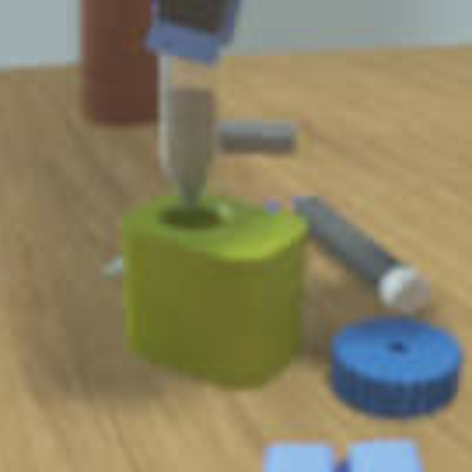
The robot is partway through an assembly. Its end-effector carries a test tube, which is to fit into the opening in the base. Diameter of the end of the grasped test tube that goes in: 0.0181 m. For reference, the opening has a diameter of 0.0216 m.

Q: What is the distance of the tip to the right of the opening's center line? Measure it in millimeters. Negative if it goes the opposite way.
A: -1

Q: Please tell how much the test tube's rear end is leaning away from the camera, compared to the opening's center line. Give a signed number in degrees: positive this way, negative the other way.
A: 0

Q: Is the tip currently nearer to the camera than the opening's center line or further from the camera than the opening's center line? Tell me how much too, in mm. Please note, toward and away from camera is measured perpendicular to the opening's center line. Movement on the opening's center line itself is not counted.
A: Hard to tell from this view: probably between 10 mm nearer and 3 mm further. A closer look or another angle would help.
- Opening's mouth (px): (194, 214)
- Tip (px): (189, 207)
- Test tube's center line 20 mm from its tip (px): (189, 149)
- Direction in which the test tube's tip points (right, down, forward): [-0.05, 0.97, 0.22]
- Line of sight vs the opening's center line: 68°
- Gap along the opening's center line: 2 mm
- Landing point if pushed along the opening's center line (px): (189, 214)
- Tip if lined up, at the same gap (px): (194, 208)
